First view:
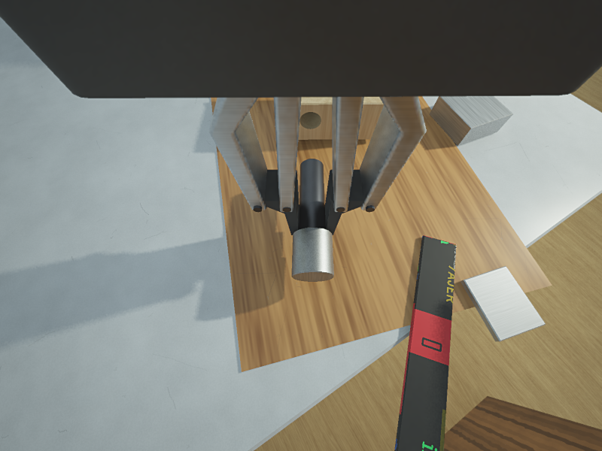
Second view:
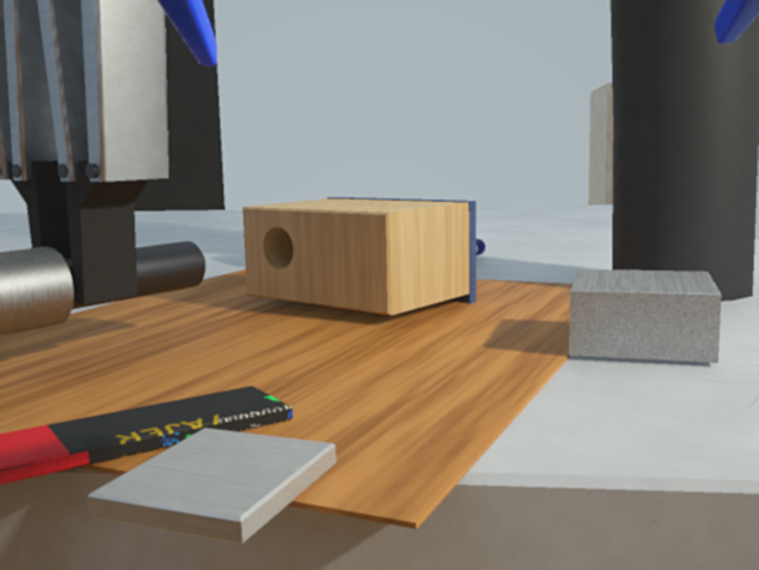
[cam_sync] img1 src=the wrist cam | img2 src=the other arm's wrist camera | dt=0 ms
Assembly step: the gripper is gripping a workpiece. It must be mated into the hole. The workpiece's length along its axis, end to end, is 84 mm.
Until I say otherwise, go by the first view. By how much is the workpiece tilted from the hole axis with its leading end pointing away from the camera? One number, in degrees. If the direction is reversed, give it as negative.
0
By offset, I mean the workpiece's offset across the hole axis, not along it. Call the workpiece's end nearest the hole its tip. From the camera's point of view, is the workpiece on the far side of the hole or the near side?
The far side
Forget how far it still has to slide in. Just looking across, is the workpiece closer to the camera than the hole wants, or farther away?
farther away
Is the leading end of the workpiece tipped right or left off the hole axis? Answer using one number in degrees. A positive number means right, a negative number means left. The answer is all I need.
0
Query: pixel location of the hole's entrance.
(310, 120)
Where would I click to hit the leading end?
(311, 164)
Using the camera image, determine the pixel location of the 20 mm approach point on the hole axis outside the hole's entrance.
(310, 139)
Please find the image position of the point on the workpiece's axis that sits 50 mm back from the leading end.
(312, 225)
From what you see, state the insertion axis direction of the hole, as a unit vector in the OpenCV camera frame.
[0.01, -0.89, 0.45]
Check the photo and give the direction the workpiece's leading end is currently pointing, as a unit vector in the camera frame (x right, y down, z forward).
[0.01, -0.89, 0.45]
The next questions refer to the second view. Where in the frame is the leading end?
(194, 263)
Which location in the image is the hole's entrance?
(278, 248)
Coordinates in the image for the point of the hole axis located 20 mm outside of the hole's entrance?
(241, 253)
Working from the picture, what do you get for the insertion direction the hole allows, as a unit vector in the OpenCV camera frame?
[0.63, -0.14, 0.77]
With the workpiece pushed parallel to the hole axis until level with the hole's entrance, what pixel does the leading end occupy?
(279, 250)
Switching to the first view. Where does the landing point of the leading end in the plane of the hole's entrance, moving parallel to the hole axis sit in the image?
(311, 121)
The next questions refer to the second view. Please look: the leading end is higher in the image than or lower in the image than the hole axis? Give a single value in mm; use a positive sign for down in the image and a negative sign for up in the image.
+1
